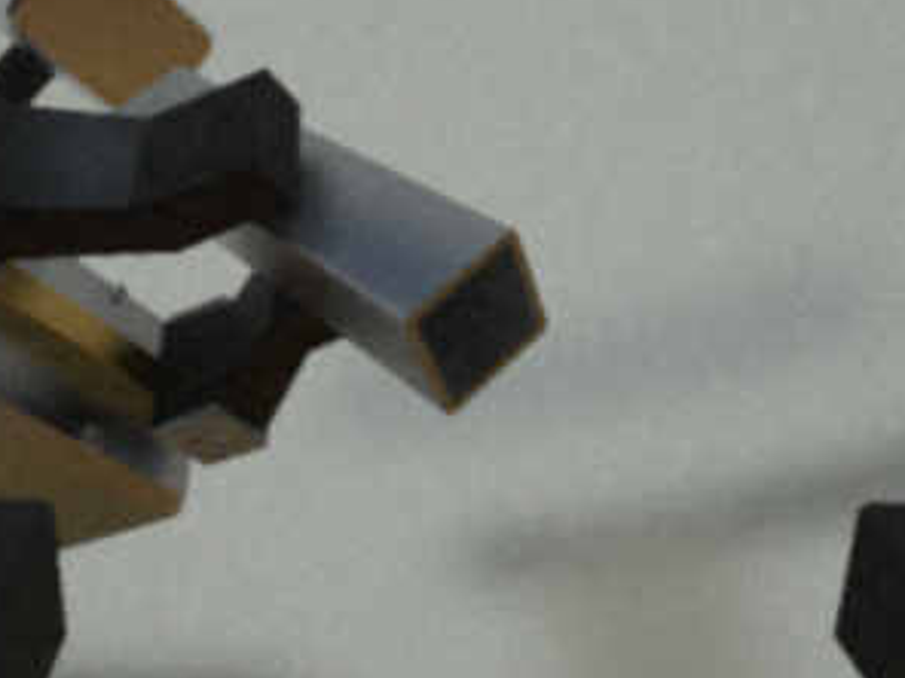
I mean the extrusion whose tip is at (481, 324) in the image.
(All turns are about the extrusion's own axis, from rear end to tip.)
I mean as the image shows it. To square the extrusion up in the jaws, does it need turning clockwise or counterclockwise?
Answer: counterclockwise
